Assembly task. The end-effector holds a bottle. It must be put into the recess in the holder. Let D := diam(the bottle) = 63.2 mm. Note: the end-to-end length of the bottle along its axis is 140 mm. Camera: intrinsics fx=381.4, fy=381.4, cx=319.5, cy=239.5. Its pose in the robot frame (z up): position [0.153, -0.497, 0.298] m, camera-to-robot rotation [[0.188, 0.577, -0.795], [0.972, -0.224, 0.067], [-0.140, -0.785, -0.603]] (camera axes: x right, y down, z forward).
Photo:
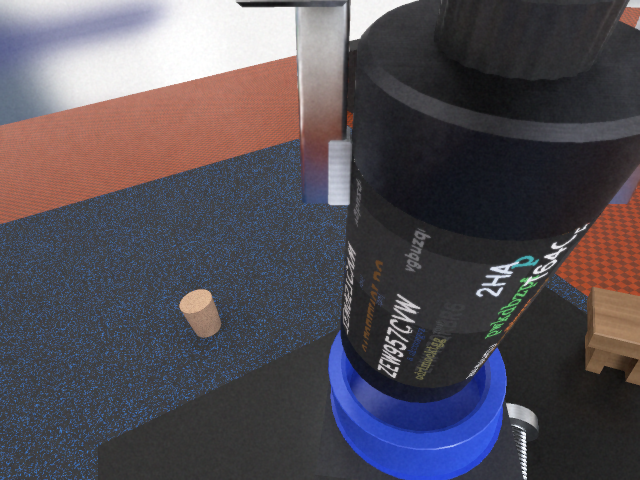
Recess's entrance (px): (412, 360)
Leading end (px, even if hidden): (408, 333)
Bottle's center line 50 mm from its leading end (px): (431, 268)
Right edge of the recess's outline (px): (485, 366)
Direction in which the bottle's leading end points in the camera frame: [0.01, 0.65, 0.76]
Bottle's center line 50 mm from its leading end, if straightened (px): (408, 249)
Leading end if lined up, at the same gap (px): (413, 331)
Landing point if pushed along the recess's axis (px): (408, 361)
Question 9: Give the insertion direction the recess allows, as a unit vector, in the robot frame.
[0.00, 0.00, -1.00]
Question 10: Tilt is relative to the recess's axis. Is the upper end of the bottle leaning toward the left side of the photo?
No
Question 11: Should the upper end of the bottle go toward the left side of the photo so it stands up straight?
Yes
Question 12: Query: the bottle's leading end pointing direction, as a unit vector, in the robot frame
[-0.23, -0.08, -0.97]
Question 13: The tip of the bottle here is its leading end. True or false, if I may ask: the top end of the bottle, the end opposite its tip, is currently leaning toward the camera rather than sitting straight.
True
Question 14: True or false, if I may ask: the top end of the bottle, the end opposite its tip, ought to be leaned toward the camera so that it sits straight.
False
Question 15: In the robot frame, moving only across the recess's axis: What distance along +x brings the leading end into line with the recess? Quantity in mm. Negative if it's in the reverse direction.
-0.3
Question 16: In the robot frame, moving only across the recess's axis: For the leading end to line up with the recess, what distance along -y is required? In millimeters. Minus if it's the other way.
-2.1
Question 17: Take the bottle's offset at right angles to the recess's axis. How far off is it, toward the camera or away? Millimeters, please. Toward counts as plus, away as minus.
+1.0 mm
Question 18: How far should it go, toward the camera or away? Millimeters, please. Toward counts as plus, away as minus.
-1.0 mm
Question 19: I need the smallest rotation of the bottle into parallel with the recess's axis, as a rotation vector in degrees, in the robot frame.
[5, -13, 0]
